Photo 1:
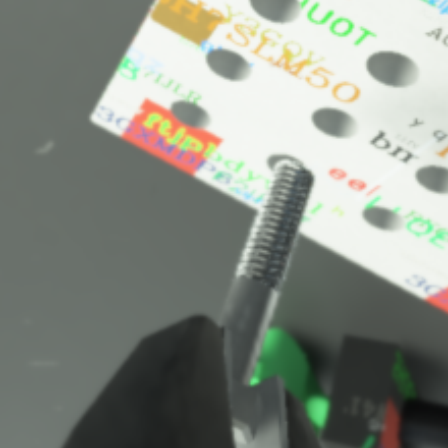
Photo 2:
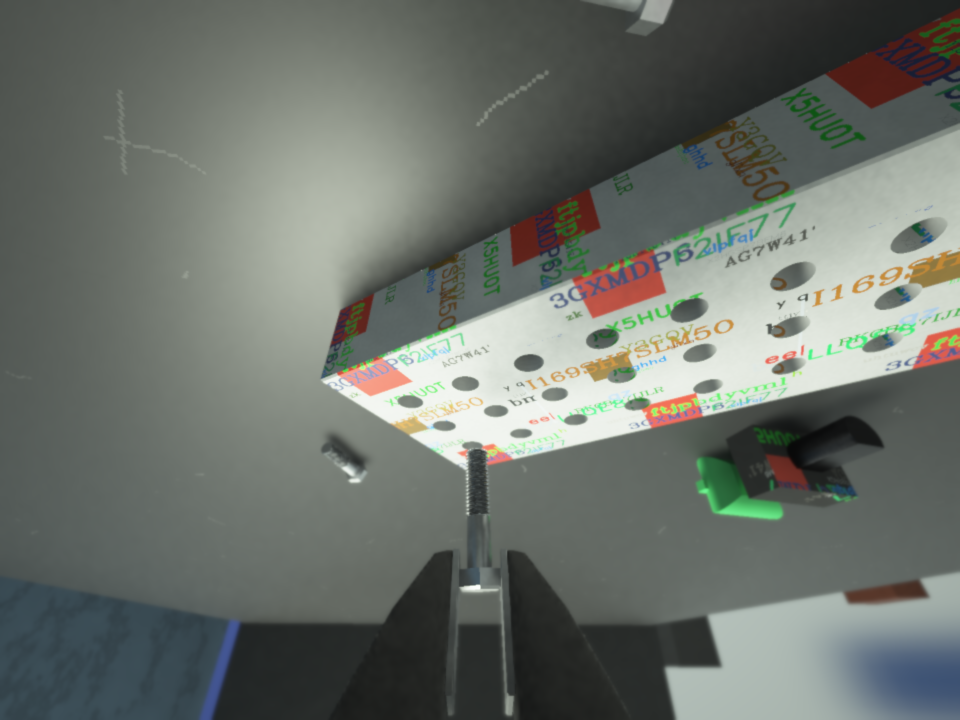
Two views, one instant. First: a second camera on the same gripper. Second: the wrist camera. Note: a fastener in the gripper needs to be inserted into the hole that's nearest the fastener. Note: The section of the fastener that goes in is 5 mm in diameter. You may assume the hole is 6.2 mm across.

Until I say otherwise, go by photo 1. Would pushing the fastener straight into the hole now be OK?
Not yet. Swing the fastener's tail end 3.3° nearer to the camera, pivoting on its tip. Shift the fastener 0.0027 m to the right and 0.0038 m further from the camera. Then guide it straight in.
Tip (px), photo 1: (295, 171)
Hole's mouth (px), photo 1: (334, 123)
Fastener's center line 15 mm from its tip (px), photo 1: (252, 298)
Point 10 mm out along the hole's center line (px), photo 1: (315, 191)
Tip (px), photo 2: (476, 451)
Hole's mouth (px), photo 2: (496, 411)
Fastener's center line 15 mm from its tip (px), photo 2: (478, 521)
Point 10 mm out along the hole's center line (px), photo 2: (497, 449)
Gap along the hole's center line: 0.0107 m
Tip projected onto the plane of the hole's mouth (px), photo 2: (477, 410)
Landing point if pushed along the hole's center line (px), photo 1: (318, 98)

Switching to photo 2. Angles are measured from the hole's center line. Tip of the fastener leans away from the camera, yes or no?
No

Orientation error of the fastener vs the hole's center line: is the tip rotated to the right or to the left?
Left
